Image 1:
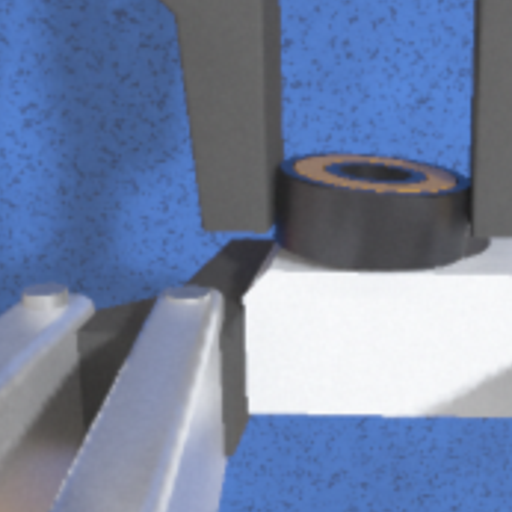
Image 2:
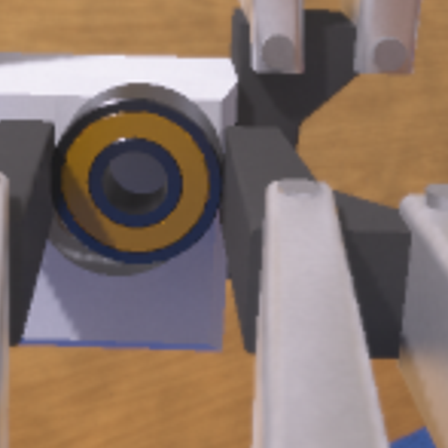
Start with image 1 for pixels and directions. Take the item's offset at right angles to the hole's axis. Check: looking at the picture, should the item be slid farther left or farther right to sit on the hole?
Farther right
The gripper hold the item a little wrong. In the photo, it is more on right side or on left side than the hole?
Left side
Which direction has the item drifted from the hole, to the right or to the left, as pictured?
It has drifted to the left.
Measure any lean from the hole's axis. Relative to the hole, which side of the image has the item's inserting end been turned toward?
Left
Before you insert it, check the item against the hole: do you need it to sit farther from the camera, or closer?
Farther
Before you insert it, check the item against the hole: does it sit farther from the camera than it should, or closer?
Closer
